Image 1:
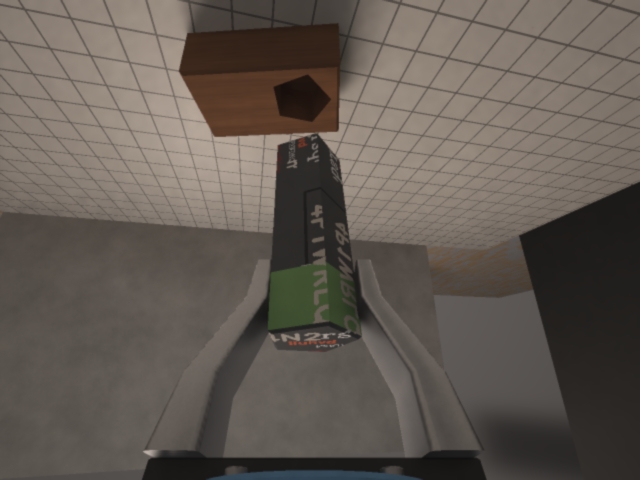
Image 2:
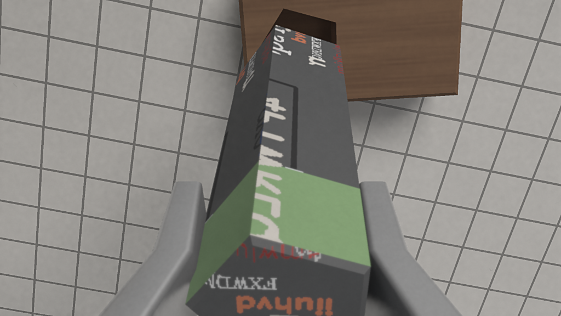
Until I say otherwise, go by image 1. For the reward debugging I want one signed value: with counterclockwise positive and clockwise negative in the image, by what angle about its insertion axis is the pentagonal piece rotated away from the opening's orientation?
-4°
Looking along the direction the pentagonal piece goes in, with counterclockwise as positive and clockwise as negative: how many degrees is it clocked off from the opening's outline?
-4°
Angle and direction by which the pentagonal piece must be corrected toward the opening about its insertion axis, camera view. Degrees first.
4° counterclockwise
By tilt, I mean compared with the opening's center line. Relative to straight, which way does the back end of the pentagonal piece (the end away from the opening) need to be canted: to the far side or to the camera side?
Far side
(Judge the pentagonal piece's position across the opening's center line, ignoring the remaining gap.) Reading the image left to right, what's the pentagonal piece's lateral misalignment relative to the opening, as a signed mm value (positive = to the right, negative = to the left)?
+3.9 mm
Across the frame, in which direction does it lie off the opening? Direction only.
right
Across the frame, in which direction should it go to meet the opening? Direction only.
left
